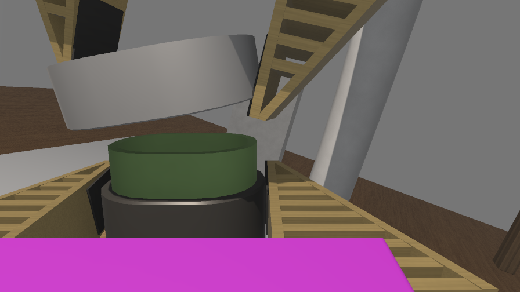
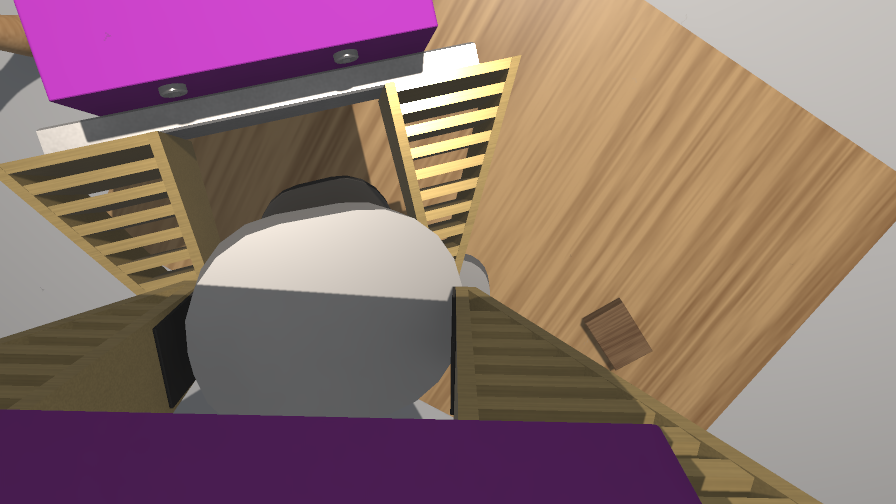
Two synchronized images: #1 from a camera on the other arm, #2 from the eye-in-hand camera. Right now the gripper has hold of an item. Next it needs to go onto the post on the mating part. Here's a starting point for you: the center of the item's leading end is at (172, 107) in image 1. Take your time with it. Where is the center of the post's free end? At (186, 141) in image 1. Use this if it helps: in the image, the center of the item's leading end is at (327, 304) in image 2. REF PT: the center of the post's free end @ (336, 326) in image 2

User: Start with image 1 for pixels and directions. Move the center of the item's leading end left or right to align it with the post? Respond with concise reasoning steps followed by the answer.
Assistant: Leading end at (172, 107), post at (186, 141)
Gap along the axis ≈ 10.8 mm
Pushed straight on, it lands at (174, 148)
Its miss has a component of 12.2 px left
Scale that way ≈ 3.67 px/mm
Offset = 12.2 / 3.67 = 3.3 mm
Answer: right
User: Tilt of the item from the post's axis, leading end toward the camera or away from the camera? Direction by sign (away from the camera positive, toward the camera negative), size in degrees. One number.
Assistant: 2
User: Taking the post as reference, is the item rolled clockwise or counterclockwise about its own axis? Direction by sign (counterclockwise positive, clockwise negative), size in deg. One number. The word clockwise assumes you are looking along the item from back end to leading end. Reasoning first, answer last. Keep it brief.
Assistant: Across its leading end, its midline runs from (88, 120) to (262, 93)
Matched to the post, that would run from (83, 122) to (262, 92)
So it's rolled about 5° clockwise
Answer: -5
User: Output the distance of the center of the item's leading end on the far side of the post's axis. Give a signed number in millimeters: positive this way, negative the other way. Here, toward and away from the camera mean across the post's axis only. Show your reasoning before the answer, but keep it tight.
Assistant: Image 1: leading end at (172, 107), post at (186, 141)
Image 2: leading end at (327, 304), post at (336, 326)
Let g be the gap along the axis, d the offset away from image 1's camera, and s the offset to the right in image 1
s ≈ -3.3 mm
In image 1 it looks 8.9 mm out along the axis: 0.98 g + 0.18 d = 8.9
In image 2 it looks -4.5 mm out along the axis: 0.43 g + 0.8 d + 0.41 s = -4.5
Solving: g = 10.9 mm, d = -9.8 mm
Answer: -9.8
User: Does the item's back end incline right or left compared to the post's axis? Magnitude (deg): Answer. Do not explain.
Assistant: 10° left
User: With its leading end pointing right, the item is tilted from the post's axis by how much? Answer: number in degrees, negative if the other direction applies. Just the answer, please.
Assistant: 10
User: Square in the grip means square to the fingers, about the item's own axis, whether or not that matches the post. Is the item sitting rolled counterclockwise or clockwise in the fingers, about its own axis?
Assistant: counterclockwise
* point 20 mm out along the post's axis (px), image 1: (182, 72)
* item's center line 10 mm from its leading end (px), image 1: (162, 67)
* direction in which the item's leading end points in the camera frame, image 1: [0.16, 0.95, 0.27]
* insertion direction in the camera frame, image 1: [0.00, 0.98, 0.20]
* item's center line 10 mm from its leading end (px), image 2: (335, 320)
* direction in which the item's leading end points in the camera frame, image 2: [-0.37, -0.18, 0.91]
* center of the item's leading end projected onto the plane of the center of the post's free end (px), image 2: (326, 285)
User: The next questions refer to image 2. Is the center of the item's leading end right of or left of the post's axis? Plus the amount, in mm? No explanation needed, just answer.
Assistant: 1.6 mm left
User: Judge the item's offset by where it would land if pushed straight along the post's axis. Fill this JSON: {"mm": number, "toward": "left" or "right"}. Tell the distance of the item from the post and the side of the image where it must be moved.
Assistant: {"mm": 1.6, "toward": "right"}
